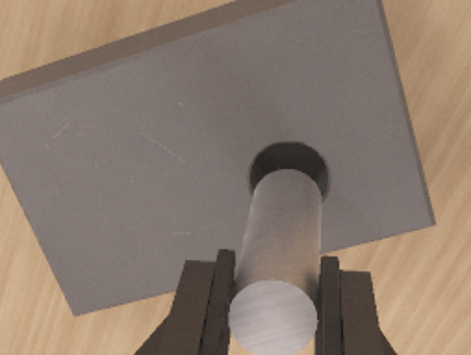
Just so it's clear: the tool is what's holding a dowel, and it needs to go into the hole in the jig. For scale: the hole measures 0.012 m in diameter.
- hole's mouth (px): (289, 180)
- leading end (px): (287, 201)
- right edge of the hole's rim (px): (328, 182)
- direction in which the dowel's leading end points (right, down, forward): [0.13, -0.48, 0.87]
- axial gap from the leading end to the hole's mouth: 4.8 mm
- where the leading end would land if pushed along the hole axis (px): (288, 188)
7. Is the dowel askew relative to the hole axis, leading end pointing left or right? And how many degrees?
right, 1 degree
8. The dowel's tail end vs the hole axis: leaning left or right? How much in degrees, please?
left, 1 degree
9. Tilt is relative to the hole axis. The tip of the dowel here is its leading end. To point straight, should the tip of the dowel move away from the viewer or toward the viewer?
toward
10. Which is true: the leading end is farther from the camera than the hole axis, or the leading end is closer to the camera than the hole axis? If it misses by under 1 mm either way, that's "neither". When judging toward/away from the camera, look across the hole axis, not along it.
farther
